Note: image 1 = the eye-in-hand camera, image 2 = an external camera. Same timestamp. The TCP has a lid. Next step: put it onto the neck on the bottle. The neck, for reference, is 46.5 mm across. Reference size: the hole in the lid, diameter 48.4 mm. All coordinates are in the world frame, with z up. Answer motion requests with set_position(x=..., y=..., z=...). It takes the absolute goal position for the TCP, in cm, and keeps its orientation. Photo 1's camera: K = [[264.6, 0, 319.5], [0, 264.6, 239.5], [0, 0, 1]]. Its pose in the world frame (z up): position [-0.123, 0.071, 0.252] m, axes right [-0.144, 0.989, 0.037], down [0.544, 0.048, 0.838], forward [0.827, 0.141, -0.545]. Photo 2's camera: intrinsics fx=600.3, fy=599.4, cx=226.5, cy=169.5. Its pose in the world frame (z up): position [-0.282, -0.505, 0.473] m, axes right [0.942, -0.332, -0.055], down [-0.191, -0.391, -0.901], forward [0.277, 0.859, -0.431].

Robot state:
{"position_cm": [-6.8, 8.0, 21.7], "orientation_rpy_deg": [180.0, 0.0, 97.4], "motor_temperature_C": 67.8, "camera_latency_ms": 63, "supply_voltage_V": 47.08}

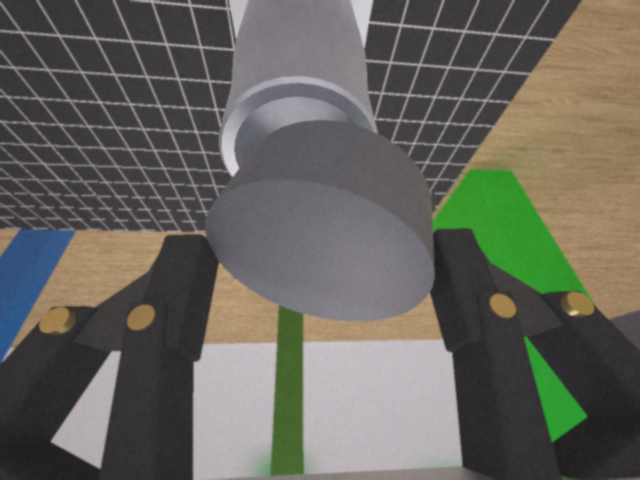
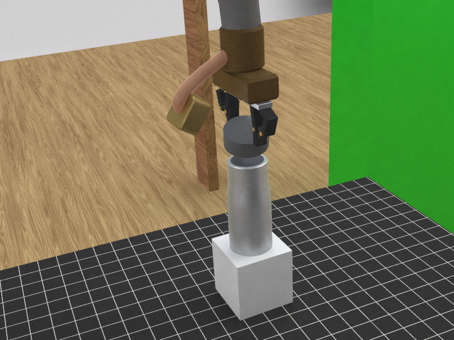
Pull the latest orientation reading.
[180.0, 0.0, 97.4]
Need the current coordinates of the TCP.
[-6.8, 8.0, 21.7]
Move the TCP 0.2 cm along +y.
set_position(x=-6.8, y=8.2, z=21.7)
